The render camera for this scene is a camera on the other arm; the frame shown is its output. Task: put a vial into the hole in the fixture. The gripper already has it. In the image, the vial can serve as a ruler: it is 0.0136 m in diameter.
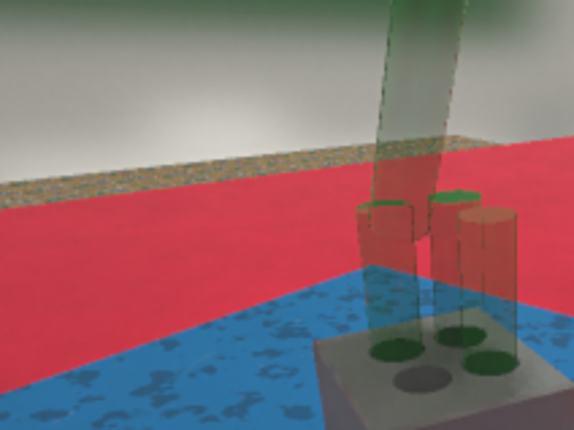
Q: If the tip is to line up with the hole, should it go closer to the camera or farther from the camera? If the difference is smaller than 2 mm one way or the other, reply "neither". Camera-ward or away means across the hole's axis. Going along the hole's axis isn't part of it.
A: closer

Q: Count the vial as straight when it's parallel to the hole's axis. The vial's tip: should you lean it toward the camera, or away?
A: toward

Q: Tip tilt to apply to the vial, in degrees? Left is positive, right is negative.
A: -12°

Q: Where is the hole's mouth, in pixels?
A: (422, 379)

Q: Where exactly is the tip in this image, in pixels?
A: (398, 228)

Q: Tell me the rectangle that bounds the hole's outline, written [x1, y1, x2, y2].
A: [392, 365, 452, 393]

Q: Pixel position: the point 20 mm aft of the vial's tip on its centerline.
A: (410, 140)

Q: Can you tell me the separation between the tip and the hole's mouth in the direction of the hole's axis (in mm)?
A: 36.5

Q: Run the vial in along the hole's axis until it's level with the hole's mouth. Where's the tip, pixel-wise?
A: (410, 372)
